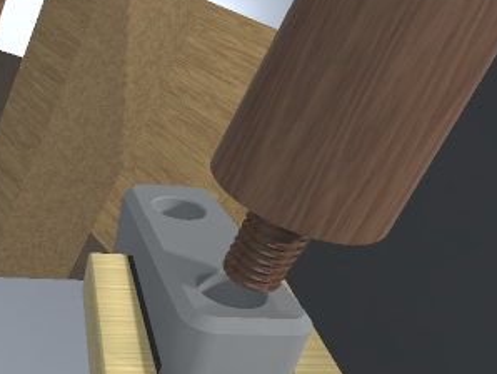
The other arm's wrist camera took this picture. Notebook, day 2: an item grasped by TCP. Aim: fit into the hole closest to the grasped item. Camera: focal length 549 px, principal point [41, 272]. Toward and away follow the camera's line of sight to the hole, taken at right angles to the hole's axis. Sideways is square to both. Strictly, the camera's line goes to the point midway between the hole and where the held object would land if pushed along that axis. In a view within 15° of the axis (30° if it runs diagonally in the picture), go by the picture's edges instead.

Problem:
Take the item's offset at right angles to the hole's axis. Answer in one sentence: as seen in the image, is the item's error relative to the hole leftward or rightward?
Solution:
Its error is rightward.
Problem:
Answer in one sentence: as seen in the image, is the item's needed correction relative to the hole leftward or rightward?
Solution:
Its needed correction is leftward.
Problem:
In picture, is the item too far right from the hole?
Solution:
Yes
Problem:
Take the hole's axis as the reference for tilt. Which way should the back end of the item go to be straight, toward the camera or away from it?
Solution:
Away from the camera, by 4°.
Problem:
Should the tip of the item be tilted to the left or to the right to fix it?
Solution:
The tip should be tilted to the right.
